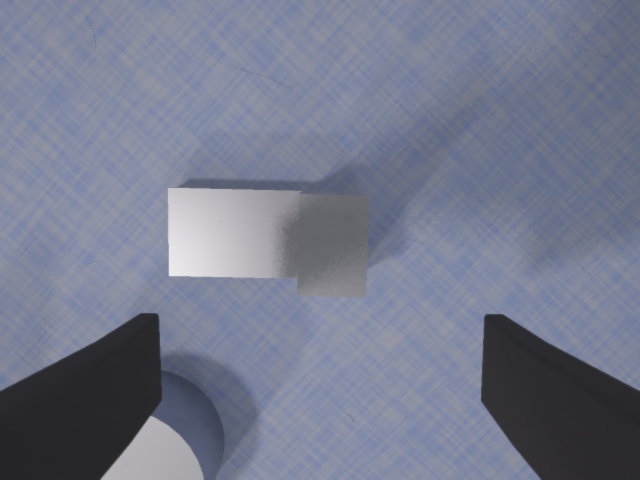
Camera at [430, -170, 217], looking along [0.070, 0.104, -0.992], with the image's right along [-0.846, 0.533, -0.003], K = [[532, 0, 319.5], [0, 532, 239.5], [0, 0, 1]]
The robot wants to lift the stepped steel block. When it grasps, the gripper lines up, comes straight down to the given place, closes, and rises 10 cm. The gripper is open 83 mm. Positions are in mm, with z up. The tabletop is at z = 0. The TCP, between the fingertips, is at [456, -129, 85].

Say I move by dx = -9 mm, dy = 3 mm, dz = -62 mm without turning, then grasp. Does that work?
Yes.

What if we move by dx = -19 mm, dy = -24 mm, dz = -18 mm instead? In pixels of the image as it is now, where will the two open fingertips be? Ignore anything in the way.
[188, 231] and [479, 232]

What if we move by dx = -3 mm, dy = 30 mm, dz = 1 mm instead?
[234, 448] and [551, 449]
